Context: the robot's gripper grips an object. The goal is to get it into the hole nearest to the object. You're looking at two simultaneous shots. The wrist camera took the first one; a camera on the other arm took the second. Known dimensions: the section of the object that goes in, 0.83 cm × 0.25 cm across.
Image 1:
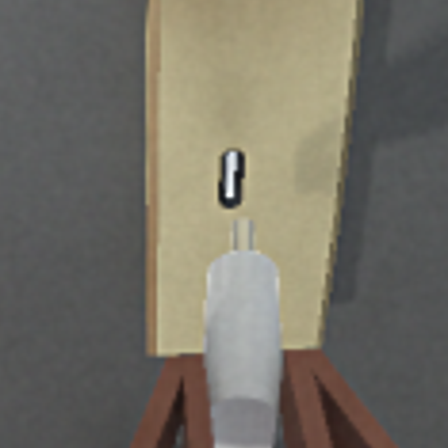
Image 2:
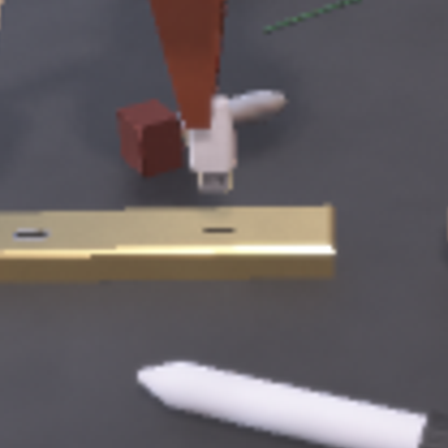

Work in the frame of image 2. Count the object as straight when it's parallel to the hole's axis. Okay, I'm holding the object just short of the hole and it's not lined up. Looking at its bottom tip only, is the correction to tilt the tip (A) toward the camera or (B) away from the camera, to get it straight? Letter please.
A
